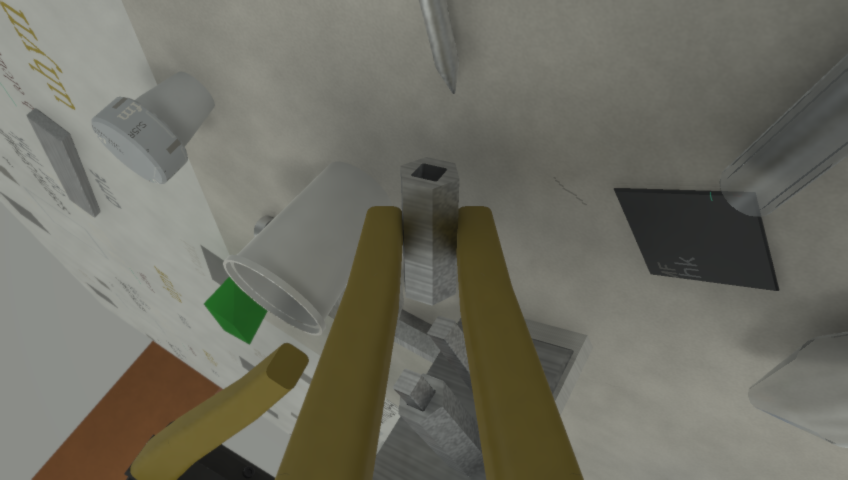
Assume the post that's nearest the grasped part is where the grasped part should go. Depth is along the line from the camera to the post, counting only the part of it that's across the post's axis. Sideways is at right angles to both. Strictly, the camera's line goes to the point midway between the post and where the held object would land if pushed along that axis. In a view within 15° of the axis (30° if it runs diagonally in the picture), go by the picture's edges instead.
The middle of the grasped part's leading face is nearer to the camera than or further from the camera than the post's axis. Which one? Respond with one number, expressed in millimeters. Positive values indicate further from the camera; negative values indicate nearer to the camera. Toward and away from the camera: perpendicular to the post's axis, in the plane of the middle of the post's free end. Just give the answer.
2.0
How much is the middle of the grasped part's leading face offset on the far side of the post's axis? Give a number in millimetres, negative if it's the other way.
2.0
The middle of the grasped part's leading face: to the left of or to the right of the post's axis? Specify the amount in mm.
3.7 mm right
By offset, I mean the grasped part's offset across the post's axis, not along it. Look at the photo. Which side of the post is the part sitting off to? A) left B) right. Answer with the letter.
B
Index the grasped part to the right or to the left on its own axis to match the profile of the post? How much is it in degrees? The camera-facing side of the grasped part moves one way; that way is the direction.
12° left
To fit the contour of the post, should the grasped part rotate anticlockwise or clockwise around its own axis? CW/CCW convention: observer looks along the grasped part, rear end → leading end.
clockwise
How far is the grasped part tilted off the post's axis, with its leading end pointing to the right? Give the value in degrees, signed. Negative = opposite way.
-26
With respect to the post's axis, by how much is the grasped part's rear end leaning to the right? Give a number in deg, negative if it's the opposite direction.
26
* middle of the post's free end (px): (441, 327)
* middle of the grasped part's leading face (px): (429, 287)
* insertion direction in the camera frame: [0.42, 0.66, 0.62]
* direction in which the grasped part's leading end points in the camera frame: [0.00, 0.82, 0.58]
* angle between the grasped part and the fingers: 90°
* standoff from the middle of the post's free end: 12.9 mm
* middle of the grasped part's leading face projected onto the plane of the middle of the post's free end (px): (448, 315)
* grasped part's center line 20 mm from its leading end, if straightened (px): (395, 238)
